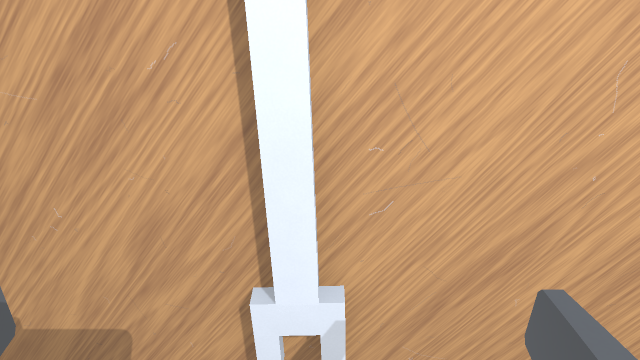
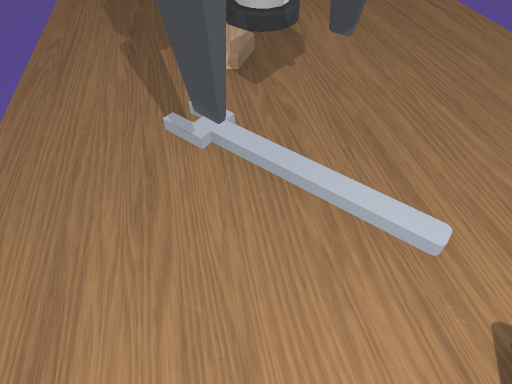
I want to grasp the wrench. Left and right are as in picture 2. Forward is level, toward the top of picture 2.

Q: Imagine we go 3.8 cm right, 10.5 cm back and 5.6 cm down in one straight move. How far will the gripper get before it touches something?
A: All the way
